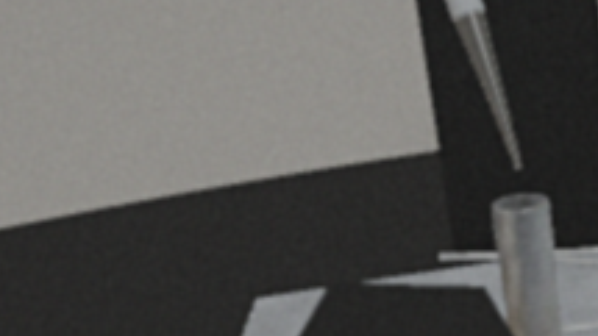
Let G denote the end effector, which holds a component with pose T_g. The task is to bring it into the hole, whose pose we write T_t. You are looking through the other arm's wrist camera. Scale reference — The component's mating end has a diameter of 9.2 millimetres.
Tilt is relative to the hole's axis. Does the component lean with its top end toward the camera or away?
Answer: away

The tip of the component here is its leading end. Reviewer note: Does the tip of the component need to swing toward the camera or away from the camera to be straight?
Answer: The tip needs to swing 24° away from the camera.

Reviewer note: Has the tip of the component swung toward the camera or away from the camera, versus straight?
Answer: The tip has swung 24° toward the camera.

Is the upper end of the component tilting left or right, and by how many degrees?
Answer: Left, 10 degrees

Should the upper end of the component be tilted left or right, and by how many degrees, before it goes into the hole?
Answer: Right, 10 degrees

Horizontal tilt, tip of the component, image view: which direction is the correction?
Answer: Left
